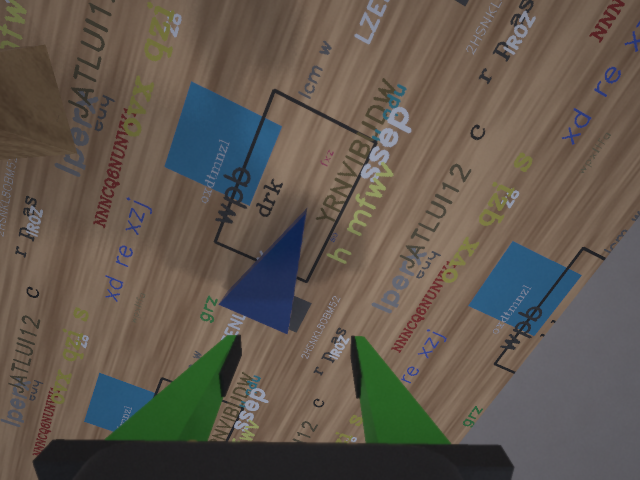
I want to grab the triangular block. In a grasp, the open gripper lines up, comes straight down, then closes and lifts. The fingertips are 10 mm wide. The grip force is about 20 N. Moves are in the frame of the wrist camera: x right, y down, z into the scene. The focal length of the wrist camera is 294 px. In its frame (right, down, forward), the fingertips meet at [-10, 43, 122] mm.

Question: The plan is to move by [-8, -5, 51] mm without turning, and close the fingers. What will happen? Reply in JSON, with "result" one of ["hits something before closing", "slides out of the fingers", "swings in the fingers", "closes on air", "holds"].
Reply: {"result": "hits something before closing"}
